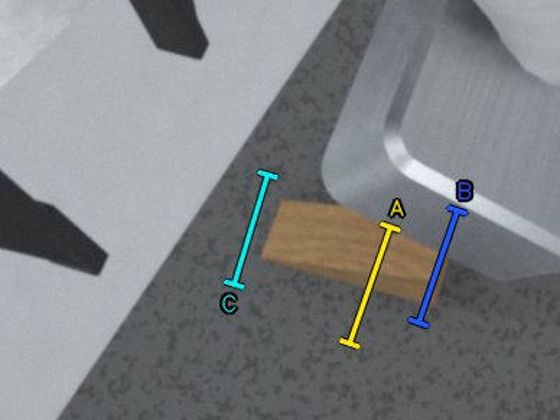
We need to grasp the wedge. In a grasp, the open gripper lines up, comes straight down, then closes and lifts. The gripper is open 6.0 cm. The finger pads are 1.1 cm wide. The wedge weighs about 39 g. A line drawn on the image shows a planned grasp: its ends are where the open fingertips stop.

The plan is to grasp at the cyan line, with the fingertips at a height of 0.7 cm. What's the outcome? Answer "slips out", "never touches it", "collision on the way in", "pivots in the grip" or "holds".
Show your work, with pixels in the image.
Open fingertips: [234, 284] and [267, 174]
Way in: clear.
Between the pads: nothing. They close 1.2 cm to the side of it.
Answer: never touches it
